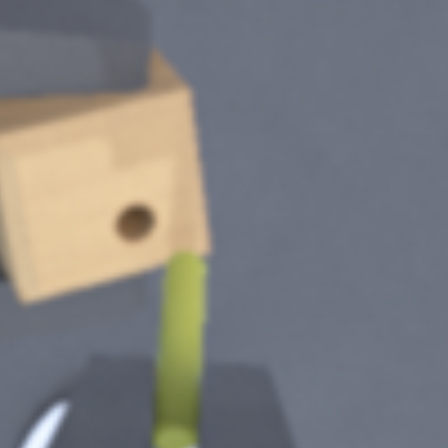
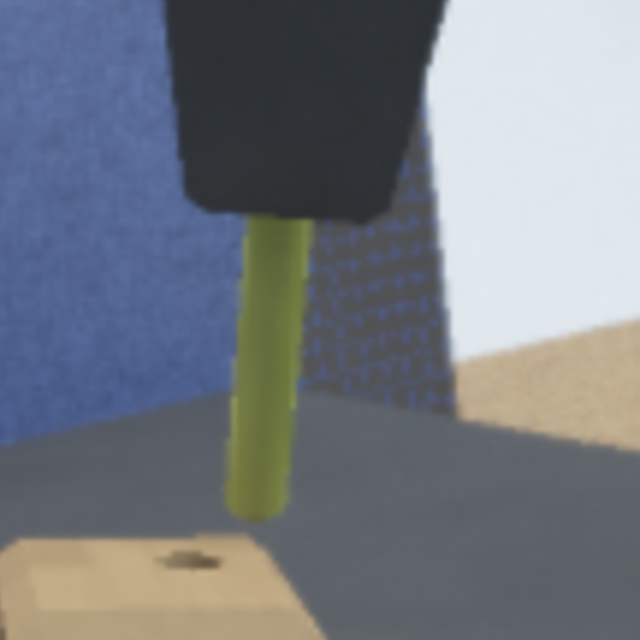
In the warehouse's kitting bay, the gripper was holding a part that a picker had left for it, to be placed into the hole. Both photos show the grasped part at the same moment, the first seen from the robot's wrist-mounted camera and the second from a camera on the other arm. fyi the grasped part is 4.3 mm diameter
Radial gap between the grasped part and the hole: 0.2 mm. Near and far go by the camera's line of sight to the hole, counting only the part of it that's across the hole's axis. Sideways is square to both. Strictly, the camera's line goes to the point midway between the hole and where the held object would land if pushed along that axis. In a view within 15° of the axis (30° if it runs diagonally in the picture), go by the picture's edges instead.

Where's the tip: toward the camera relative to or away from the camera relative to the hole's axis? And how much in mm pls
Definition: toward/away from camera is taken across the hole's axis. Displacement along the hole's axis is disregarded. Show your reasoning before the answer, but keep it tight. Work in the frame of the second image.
The second image: tip at x=254, y=509, hole at x=190, y=560
The first image: tip at x=185, y=265, hole at x=135, y=223
Let g be the gap along the axis, d the offset away from the second image's camera, and s the offset to the right in the second image
s ≈ 4.3 mm
In the second image it looks 3.8 mm out along the axis: 0.97 g + 0.26 d = 3.8
In the first image it looks 2.1 mm across the axis (right is positive): 0.86 d - 0.5 s = 2.1
Solving: g = 2.6 mm, d = 4.9 mm
Answer: away, 4.9 mm
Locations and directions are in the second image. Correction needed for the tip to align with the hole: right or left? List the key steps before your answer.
Tip at x=254, y=509, hole at x=190, y=560
Gap along the axis ≈ 2.6 mm
Pushed straight in, it lands at x=253, y=545
Its miss has a component of 62.3 px right
Scale that way ≈ 14.38 px/mm
Offset = 62.3 / 14.38 = 4.3 mm
Answer: left
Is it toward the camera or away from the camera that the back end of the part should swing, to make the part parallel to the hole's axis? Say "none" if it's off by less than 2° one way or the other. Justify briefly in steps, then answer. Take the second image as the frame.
If it were straight, the part would be seen about 77° from end-on
It's seen about 57° from end-on
Its back end leans 77 - 57 = 20° toward the camera, so its tip points away from the camera
Answer: away
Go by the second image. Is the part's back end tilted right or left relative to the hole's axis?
right
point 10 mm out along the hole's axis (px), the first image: x=163, y=266
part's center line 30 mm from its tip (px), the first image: x=175, y=427
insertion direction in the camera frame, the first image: [-0.33, -0.51, 0.79]
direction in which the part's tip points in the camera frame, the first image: [0.01, -0.55, 0.83]
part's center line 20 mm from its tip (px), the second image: x=275, y=255
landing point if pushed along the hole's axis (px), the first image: x=178, y=254
